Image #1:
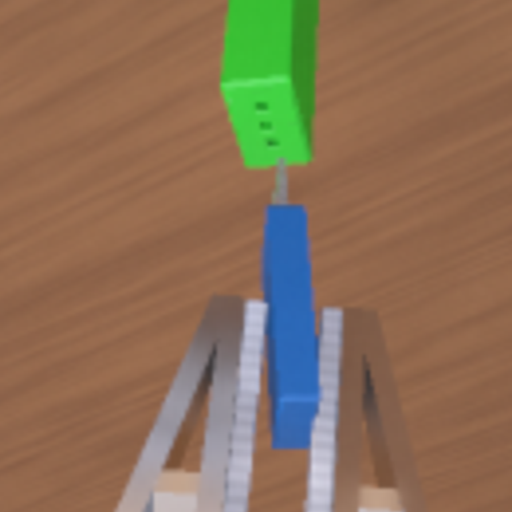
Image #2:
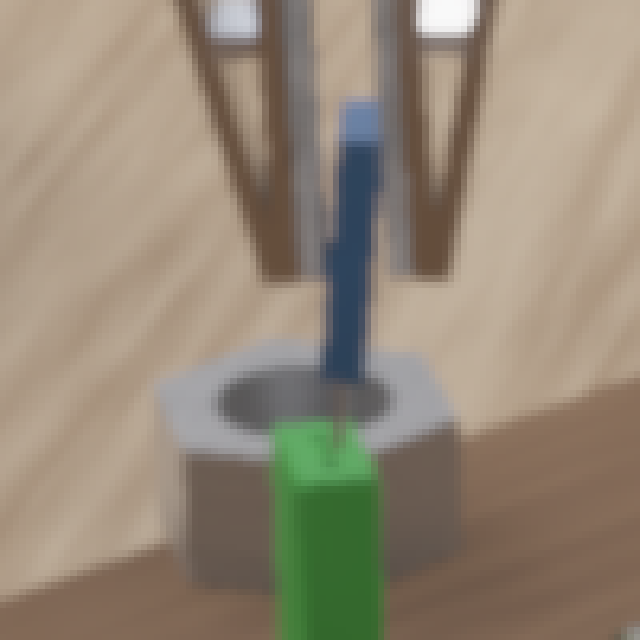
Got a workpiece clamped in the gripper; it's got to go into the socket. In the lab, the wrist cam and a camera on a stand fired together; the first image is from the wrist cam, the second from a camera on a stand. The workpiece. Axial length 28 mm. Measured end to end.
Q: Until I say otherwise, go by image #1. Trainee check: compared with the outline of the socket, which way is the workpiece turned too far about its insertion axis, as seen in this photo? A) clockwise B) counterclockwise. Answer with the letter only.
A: A
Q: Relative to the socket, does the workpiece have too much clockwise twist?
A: Yes.
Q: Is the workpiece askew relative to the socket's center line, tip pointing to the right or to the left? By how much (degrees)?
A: 6 degrees left
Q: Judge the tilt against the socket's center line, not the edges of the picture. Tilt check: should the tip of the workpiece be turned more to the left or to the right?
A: right
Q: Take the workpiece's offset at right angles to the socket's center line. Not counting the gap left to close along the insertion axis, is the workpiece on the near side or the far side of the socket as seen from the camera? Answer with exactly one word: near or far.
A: far
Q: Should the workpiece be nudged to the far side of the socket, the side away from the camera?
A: No
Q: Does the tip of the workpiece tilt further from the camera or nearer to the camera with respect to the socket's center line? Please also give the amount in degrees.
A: 2 degrees nearer
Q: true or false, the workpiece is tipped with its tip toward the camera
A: true
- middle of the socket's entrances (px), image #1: (267, 126)
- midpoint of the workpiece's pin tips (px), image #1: (279, 177)
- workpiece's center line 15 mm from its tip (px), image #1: (287, 305)
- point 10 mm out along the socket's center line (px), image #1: (261, 205)
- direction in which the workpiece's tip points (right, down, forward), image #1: [-0.11, -0.81, 0.58]
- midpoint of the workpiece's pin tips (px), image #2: (339, 435)
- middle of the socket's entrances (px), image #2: (324, 450)
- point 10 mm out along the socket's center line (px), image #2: (320, 336)
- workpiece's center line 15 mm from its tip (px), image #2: (351, 264)
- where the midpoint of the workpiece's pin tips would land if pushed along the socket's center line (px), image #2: (340, 470)
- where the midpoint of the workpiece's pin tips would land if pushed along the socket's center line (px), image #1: (280, 154)
